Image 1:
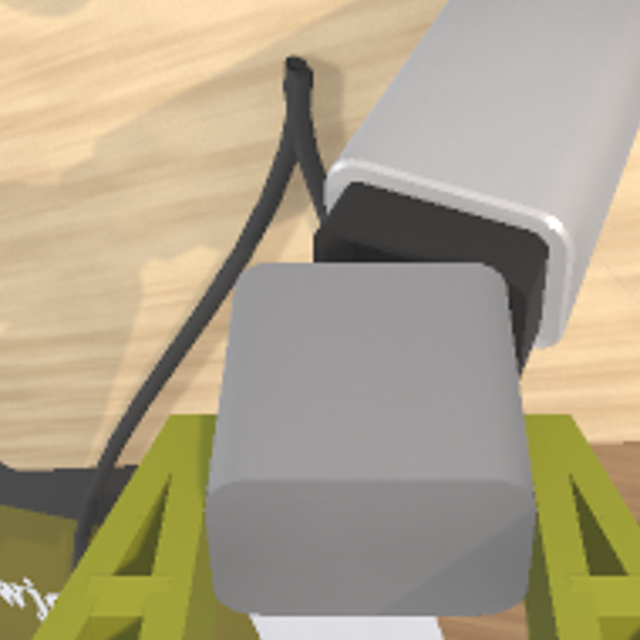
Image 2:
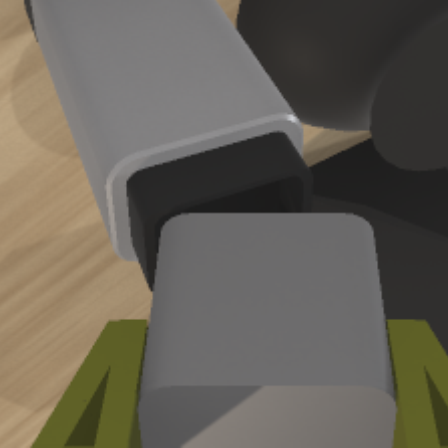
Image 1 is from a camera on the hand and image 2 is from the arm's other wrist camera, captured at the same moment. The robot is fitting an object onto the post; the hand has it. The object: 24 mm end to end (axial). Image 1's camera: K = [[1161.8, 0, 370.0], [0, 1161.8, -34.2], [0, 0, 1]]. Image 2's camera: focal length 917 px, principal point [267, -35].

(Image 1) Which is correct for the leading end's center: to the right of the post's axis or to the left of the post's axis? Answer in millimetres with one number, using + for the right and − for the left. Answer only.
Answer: -3.1
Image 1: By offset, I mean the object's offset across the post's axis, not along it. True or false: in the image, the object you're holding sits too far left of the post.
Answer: True
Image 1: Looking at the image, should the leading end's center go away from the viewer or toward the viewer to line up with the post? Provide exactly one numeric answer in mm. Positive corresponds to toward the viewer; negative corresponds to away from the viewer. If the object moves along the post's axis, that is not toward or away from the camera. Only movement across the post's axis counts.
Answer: -0.6
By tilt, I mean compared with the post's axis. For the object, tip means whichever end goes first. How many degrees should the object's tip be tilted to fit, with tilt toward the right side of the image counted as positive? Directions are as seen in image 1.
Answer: 22°
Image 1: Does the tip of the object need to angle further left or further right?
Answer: Further right
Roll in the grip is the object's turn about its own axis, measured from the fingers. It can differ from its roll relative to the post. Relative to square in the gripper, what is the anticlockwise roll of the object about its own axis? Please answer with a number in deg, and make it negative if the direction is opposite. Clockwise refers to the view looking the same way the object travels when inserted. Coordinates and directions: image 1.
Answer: 0
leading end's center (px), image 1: [370, 327]
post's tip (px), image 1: [415, 308]
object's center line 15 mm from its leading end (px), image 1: [370, 455]
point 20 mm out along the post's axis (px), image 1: [336, 459]
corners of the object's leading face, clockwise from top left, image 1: [232, 259], [508, 259], [498, 389], [242, 389]
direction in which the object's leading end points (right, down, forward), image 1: [0.00, -0.51, 0.86]
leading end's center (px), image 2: [267, 263]
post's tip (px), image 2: [231, 231]
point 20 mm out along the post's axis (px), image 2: [294, 352]
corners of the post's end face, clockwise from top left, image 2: [142, 216], [313, 164], [310, 245], [149, 298]
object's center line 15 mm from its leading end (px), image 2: [267, 365]
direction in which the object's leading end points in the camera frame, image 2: [0.00, -0.51, 0.86]
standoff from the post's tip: 5.6 mm
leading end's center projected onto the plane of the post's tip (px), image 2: [250, 233]
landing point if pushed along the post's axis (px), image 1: [391, 290]
